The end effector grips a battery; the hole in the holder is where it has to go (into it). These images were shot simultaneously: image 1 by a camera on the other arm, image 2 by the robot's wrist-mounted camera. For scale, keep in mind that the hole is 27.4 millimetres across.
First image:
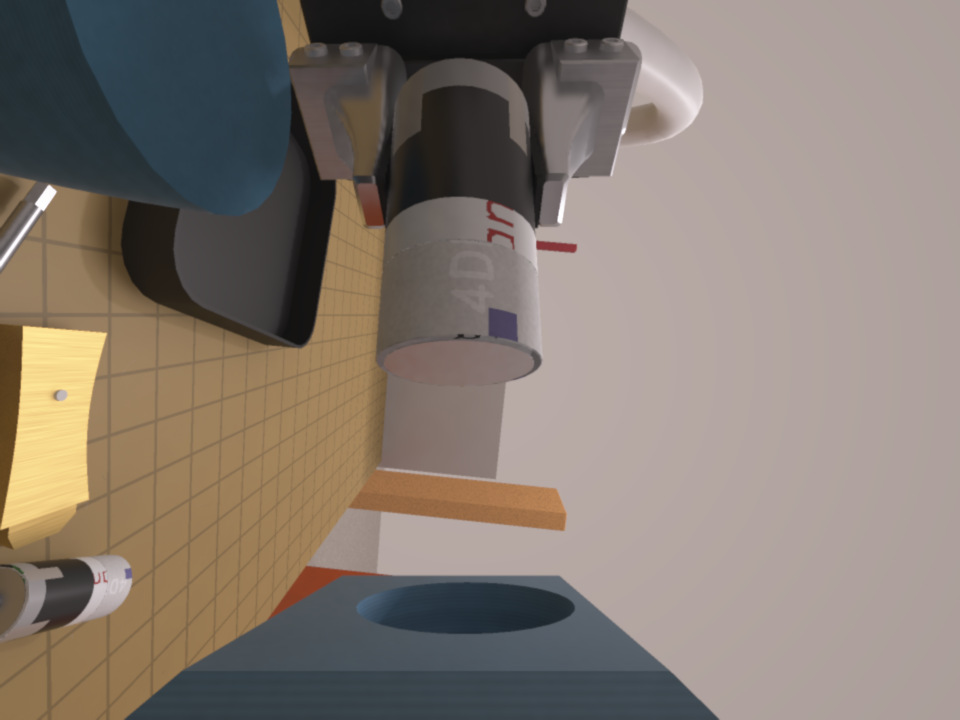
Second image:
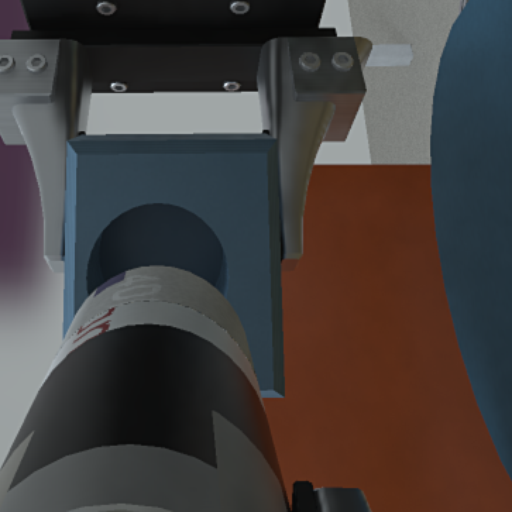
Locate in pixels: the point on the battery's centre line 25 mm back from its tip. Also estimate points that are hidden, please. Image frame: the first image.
(460, 231)
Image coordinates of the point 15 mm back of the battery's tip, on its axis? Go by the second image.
(150, 423)
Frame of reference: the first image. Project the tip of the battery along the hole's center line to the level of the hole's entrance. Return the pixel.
(457, 598)
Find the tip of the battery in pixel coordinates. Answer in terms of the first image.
(459, 366)
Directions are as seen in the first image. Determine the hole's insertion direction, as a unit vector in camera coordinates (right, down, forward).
[0.00, 0.95, -0.32]
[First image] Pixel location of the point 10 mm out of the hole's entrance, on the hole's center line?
(466, 519)
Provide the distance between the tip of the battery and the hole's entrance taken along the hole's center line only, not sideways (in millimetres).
32
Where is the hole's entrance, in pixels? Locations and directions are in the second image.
(157, 277)
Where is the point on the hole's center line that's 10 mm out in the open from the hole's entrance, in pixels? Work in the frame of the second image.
(155, 294)
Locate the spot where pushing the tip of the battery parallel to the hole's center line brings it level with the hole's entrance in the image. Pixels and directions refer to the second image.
(163, 288)
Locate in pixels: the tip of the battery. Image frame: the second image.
(156, 364)
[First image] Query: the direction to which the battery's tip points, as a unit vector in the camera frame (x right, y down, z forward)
[0.00, 0.95, -0.32]
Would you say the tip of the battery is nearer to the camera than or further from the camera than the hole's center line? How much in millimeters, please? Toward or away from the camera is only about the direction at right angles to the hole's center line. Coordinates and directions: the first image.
2 mm further
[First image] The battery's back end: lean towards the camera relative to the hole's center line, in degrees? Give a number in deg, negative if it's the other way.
0
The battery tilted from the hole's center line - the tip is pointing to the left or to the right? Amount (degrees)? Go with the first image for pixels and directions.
0°
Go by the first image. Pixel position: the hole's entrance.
(466, 601)
